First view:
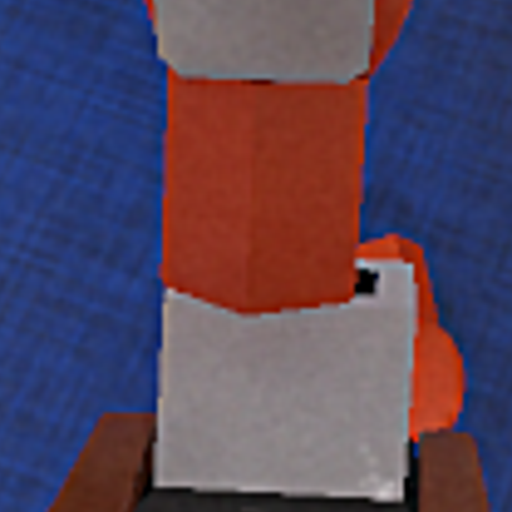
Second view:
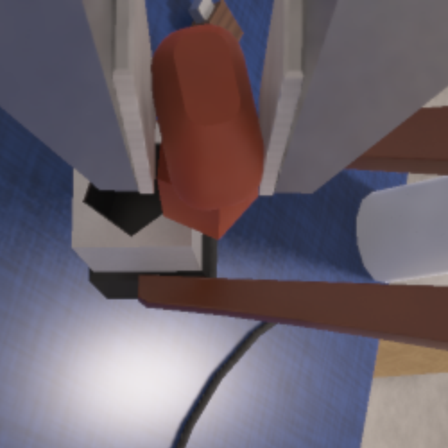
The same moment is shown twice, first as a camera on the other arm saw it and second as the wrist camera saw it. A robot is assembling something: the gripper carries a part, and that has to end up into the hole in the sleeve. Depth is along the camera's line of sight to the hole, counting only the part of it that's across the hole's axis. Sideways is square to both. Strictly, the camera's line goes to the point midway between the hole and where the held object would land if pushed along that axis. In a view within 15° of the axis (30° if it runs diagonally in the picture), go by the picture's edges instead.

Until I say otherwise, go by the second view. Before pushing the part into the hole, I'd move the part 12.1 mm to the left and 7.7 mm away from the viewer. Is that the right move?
Not yet. Swing the part's rear end 5 degrees to the left and 2 degrees away from the viewer, pivoting on its leading end. Turn it 13 degrees clockwise, as seen from its rear end. Then make that move, and guide it straight in.
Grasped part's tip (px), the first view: (262, 286)
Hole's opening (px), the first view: (297, 277)
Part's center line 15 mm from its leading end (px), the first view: (270, 121)
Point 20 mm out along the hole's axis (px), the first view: (310, 74)
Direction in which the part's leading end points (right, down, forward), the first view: [-0.07, 0.98, 0.19]
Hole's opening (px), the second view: (132, 184)
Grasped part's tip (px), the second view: (207, 192)
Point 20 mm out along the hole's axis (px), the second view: (109, 141)
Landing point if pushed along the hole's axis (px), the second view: (208, 196)
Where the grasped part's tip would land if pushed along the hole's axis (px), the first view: (261, 308)
